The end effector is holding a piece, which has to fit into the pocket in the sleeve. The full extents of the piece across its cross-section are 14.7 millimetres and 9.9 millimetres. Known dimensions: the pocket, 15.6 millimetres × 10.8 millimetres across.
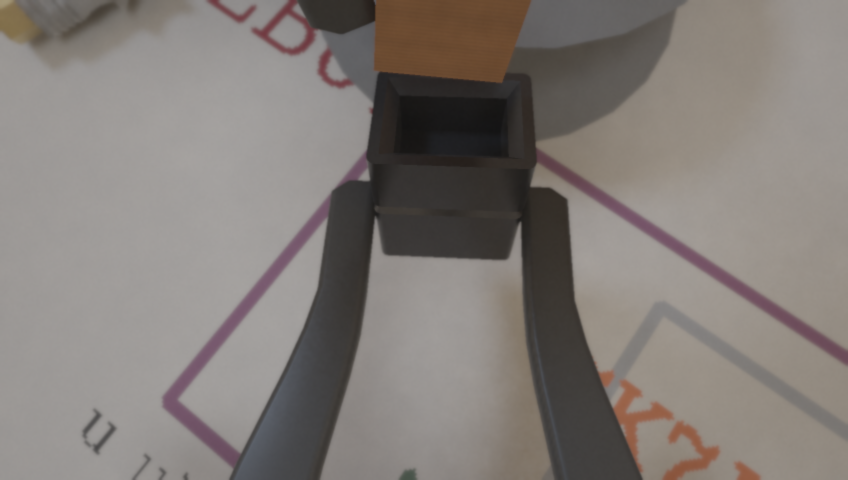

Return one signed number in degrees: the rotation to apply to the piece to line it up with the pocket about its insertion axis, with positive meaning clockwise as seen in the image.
2.2
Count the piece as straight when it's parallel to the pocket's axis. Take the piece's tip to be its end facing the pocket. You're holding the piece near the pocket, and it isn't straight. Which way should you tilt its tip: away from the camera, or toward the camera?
toward
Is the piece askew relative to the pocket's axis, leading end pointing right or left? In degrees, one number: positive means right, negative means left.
-7.2
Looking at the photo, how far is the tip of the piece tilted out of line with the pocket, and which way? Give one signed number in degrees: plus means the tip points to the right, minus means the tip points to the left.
-7.2°
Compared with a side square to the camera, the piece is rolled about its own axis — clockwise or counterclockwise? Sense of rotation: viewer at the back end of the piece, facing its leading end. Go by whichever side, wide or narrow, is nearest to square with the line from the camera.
counterclockwise
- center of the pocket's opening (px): x=452, y=115
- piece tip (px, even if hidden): x=438, y=47
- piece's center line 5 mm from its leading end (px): x=444, y=12
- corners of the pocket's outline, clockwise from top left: x=398, y=86, x=508, y=89, x=510, y=148, x=392, y=144
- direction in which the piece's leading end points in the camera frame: [-0.10, 0.40, 0.91]
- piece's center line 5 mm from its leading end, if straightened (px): x=438, y=9
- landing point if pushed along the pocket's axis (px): x=436, y=115
